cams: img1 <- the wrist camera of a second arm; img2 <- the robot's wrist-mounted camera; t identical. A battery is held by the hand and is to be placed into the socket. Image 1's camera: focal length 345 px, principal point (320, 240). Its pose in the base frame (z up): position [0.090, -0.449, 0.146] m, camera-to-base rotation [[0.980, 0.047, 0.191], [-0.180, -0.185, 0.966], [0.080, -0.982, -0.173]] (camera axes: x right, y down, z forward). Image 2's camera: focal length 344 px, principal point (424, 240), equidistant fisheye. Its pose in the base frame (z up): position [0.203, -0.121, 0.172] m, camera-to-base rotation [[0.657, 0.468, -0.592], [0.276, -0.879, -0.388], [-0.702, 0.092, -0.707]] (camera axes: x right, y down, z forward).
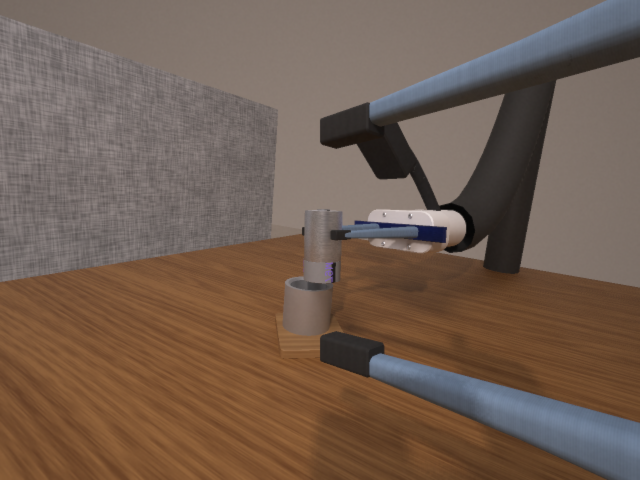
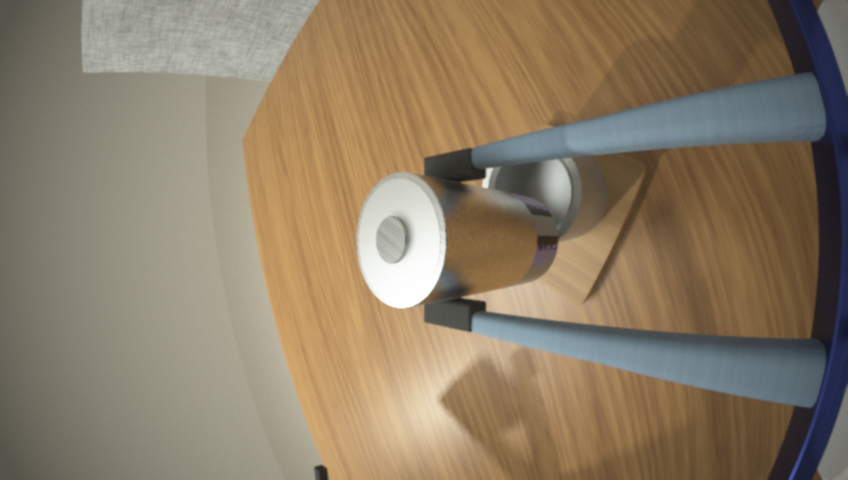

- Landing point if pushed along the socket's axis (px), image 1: (321, 289)
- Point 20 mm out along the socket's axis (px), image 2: (502, 190)
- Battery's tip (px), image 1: (321, 279)
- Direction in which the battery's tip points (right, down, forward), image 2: [0.70, 0.00, 0.71]
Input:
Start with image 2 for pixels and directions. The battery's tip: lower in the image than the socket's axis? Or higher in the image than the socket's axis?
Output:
Lower
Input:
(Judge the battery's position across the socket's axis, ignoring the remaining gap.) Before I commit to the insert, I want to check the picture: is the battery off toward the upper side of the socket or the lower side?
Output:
It's off toward the lower side in the picture.
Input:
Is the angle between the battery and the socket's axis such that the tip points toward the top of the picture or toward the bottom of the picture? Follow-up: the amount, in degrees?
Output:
Down, 5 degrees
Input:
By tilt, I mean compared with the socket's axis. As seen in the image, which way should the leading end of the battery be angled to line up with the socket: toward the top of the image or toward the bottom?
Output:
top
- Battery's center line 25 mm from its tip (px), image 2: (480, 240)
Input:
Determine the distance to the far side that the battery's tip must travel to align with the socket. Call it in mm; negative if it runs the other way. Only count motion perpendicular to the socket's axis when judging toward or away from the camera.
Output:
-0.9
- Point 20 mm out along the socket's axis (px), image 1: (310, 262)
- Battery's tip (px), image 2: (518, 240)
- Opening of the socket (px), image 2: (528, 191)
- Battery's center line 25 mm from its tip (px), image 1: (322, 251)
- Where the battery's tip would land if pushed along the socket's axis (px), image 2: (529, 237)
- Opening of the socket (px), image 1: (309, 283)
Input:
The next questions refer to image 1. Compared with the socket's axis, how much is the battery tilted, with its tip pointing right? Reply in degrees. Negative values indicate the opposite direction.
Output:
3
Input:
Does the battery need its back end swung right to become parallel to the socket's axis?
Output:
Yes
